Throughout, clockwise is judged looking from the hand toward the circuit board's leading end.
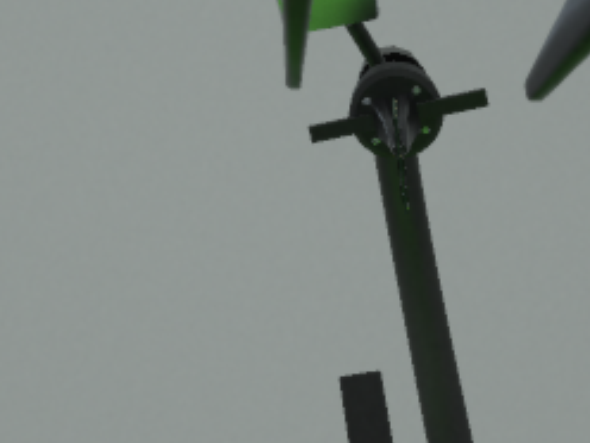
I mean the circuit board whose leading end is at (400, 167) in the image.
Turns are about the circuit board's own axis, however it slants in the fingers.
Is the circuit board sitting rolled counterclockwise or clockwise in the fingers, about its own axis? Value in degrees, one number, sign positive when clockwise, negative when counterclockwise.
-6
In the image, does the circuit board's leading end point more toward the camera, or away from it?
Toward
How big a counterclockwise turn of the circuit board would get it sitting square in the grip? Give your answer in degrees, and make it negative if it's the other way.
-6
